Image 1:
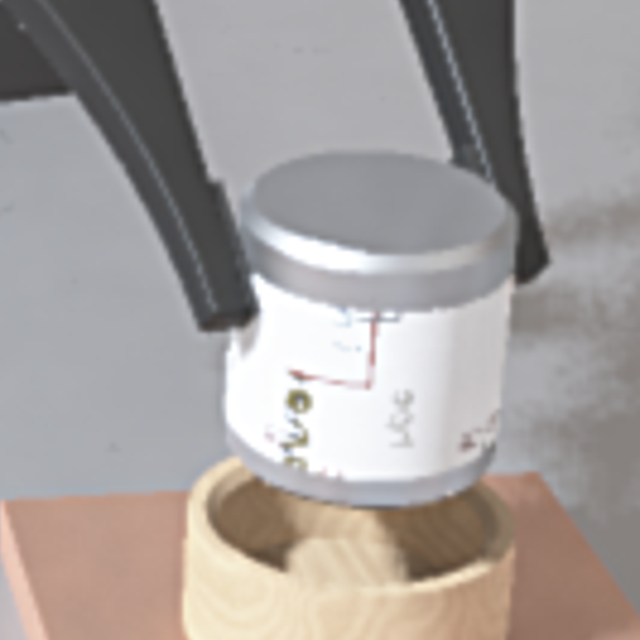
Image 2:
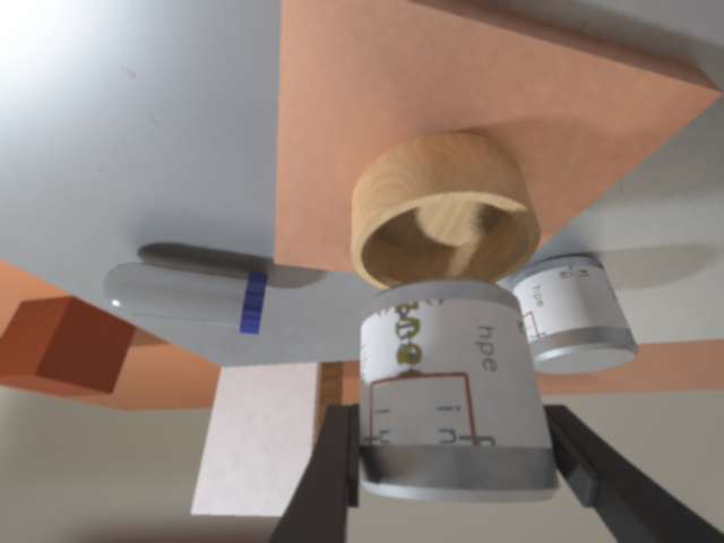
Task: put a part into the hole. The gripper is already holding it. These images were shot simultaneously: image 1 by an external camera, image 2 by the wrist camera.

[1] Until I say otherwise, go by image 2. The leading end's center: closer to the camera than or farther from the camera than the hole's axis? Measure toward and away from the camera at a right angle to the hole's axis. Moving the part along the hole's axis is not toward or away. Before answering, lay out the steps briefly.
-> Image 2: leading end at (437, 307), hole at (441, 256)
Image 1: leading end at (358, 448), hole at (350, 514)
Let g be the gap along the axis, d the offset away from image 2's camera, and s the offset to the right in image 2
s ≈ -3.2 mm
In image 2 it looks 14.6 mm out along the axis: 0.85 g + 0.53 d + 0.01 s = 14.6
In image 1 it looks 10.8 mm out along the axis: 0.89 g - 0.33 d + 0.33 s = 10.8
Solving: g = 14.8 mm, d = 3.9 mm
Final answer: Farther
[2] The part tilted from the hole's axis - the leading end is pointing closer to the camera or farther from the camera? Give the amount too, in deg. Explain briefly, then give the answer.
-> Leading end at (437, 307)
30 mm back along its center line: (447, 421)
If it were straight, that would be at (451, 420)
The difference has a component of 0.6 px farther from the camera
At about 0.54 px/mm, that's 0.6 / 0.54 = 1.1 mm
Its tail end leans asin(1.1 / 30) = 2° that way, so its leading end points closer to the camera
Final answer: Closer, 2 deg
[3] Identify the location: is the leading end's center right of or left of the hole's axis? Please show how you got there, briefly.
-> Leading end at (437, 307), hole at (441, 256)
Gap along the axis ≈ 14.8 mm
Pushed straight in, it lands at (431, 264)
Its miss has a component of 10.9 px left
Scale that way ≈ 3.36 px/mm
Offset = 10.9 / 3.36 = 3.2 mm
Final answer: Left
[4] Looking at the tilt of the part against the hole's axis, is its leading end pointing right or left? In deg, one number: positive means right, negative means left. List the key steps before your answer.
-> Leading end at (437, 307)
30 mm back along its center line: (447, 421)
If it were straight, that would be at (451, 420)
The difference has a component of 3.5 px left
At about 4.18 px/mm, that's 3.5 / 4.18 = 0.8 mm
Its tail end leans asin(0.8 / 30) = 2° that way, so its leading end points right
Final answer: +2
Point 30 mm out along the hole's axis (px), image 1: (362, 351)
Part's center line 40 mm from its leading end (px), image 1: (375, 227)
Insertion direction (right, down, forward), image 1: [0.01, 0.92, 0.39]
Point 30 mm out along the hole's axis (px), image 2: (455, 355)
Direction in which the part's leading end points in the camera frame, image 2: [0.02, -0.88, 0.47]
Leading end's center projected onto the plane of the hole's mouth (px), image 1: (352, 528)
